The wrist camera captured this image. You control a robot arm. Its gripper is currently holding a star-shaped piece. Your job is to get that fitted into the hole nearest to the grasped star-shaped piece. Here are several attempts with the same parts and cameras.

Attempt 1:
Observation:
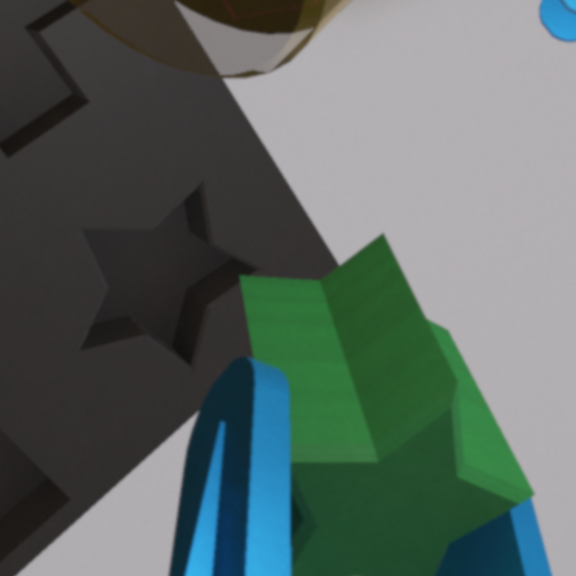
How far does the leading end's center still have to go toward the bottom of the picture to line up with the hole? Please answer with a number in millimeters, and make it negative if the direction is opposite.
16

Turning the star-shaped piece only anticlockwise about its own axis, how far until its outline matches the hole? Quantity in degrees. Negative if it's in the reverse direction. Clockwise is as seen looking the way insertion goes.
-3

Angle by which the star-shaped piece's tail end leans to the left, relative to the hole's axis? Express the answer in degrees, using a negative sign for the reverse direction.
20

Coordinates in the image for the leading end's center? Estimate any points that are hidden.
(332, 330)

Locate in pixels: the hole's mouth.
(166, 282)

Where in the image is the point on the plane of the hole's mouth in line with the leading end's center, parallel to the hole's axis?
(158, 210)

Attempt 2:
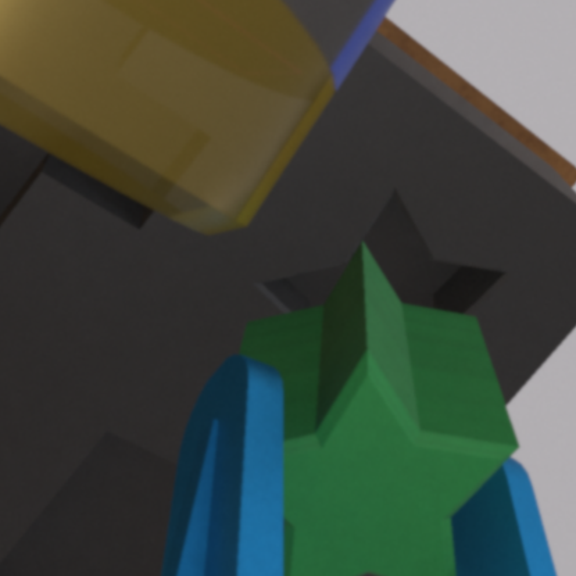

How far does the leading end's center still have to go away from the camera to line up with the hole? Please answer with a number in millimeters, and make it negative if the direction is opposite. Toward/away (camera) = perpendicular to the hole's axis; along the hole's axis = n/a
6

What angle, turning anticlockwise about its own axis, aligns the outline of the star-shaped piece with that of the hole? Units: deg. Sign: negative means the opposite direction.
-3

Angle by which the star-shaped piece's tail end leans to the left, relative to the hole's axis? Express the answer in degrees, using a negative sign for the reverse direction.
6

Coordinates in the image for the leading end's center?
(362, 349)

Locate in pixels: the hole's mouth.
(386, 315)

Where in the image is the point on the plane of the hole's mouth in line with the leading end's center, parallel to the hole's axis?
(346, 295)

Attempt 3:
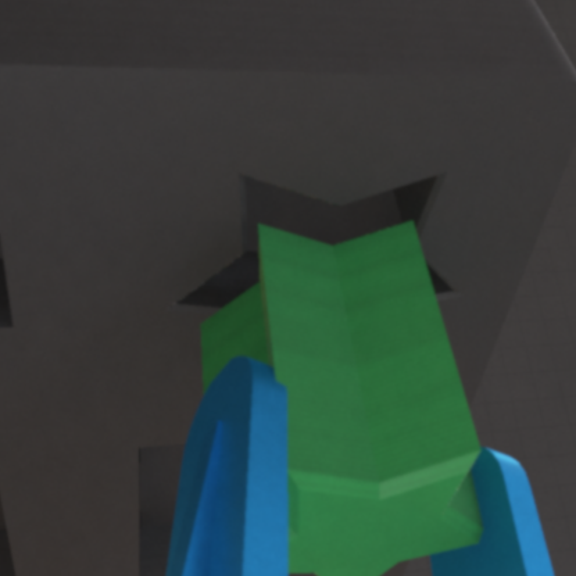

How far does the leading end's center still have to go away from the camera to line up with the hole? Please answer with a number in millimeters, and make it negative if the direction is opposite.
-1

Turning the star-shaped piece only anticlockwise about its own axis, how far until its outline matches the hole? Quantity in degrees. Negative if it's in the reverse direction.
0

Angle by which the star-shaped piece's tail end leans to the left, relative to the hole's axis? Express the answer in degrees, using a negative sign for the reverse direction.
0

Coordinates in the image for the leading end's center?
(322, 286)

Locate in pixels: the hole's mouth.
(327, 270)

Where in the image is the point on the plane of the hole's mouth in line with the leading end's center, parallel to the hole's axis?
(320, 276)

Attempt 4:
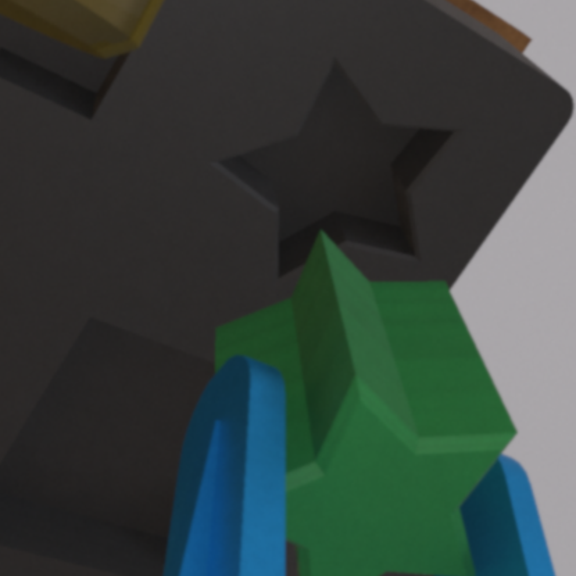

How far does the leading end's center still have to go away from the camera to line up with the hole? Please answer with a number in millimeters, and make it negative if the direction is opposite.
-7

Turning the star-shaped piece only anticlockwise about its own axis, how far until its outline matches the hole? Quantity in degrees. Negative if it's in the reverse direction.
-4

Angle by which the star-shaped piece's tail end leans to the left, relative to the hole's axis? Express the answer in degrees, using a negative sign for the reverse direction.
2

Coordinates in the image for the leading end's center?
(336, 331)

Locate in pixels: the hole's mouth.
(342, 183)

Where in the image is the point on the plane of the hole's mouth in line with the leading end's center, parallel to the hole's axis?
(306, 231)

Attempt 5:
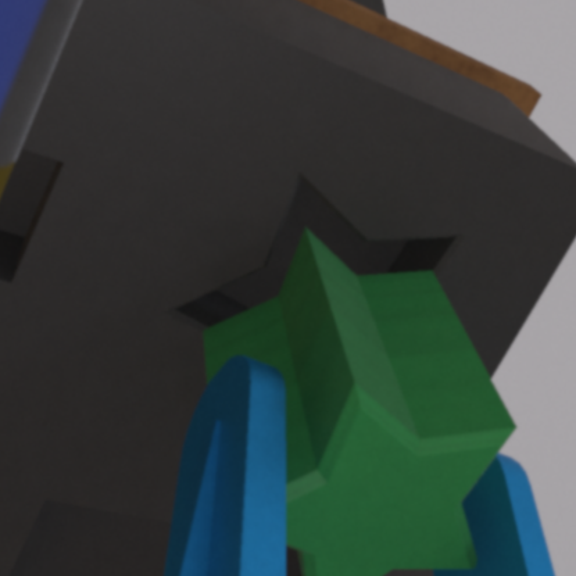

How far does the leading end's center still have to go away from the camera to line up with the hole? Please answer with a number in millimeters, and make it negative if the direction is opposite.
-1

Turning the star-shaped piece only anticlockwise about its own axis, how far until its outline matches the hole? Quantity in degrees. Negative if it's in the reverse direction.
0

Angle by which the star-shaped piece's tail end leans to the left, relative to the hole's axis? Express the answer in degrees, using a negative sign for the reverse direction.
0

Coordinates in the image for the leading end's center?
(325, 326)

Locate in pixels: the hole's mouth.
(328, 313)

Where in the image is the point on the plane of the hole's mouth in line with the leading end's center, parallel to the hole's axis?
(324, 321)

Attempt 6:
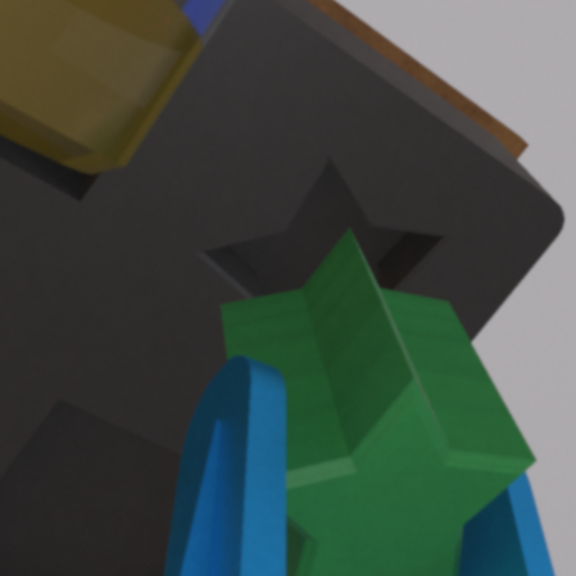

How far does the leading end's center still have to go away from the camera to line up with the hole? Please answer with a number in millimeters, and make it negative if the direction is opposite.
6

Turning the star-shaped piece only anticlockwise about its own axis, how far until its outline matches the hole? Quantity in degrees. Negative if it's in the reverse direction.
6

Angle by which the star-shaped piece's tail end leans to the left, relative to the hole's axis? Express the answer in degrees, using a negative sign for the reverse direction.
-2

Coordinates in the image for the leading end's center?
(332, 330)

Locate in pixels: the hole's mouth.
(327, 281)

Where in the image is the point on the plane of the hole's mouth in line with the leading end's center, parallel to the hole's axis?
(313, 255)
